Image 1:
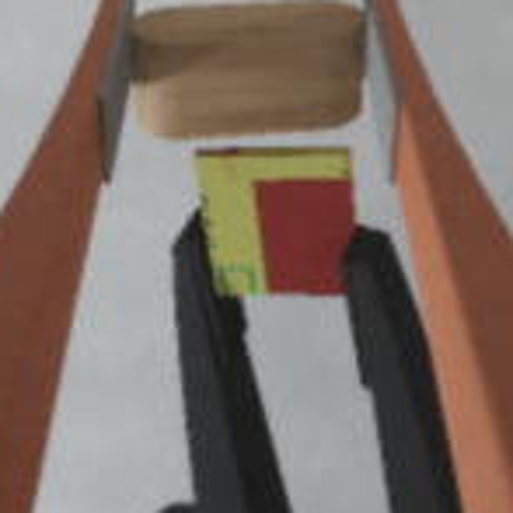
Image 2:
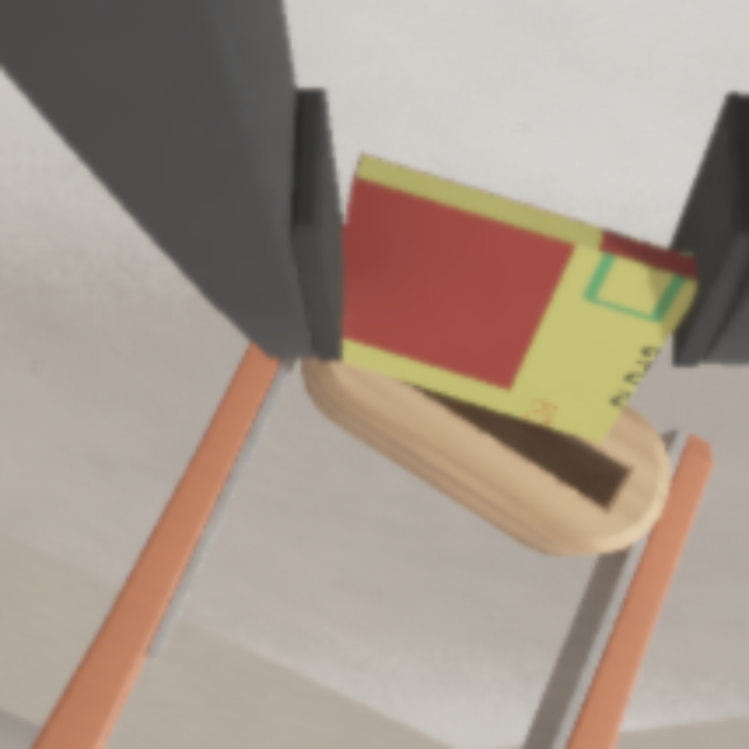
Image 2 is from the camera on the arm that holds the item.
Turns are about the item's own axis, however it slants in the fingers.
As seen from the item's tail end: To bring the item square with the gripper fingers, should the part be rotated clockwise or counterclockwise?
Counterclockwise
